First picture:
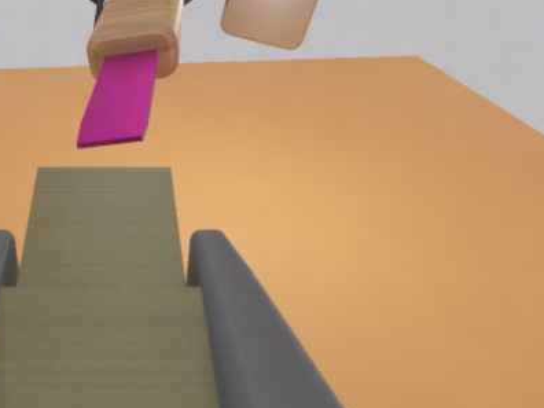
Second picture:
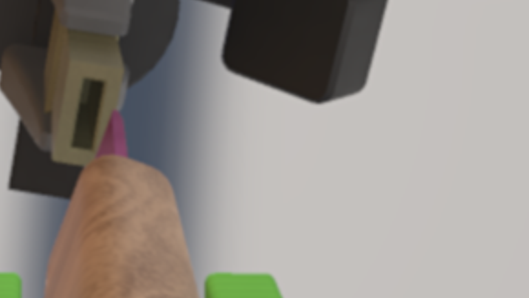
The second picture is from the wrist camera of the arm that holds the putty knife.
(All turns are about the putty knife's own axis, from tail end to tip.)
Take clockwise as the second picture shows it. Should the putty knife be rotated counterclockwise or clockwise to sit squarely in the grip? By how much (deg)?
21 degrees counterclockwise

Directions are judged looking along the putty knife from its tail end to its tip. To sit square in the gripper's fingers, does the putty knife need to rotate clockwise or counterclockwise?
counterclockwise

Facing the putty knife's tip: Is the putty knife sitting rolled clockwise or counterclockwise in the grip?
counterclockwise
